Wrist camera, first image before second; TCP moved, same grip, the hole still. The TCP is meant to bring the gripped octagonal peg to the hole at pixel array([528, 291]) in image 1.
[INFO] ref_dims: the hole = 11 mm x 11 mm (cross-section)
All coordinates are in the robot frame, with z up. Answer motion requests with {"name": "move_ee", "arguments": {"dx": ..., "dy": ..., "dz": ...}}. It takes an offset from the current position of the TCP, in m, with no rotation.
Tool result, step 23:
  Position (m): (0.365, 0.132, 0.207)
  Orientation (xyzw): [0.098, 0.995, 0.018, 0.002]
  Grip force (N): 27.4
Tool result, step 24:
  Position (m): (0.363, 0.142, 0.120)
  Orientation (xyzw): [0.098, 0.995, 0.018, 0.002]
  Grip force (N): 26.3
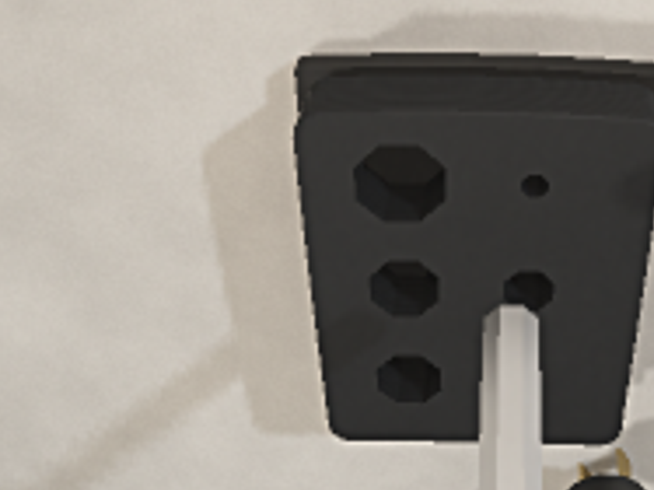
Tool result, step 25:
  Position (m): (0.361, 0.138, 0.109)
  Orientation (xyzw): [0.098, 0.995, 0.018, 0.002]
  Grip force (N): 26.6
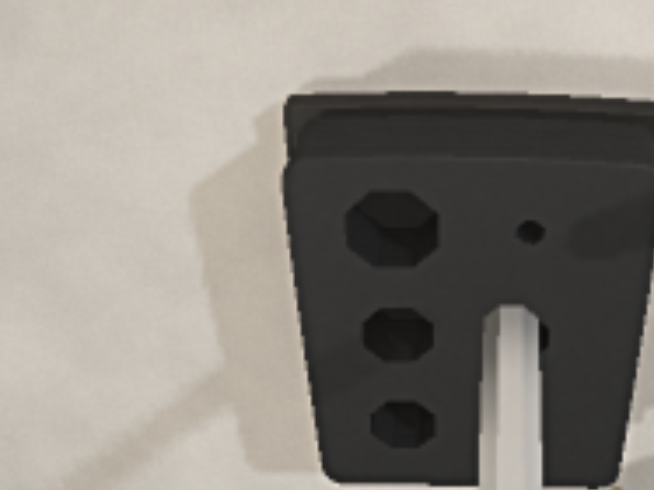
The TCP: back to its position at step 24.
{"name": "move_ee", "arguments": {"dx": 0.002, "dy": 0.004, "dz": 0.011}}
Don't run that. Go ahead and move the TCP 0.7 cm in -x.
{"name": "move_ee", "arguments": {"dx": -0.007, "dy": 0.000, "dz": 0.000}}
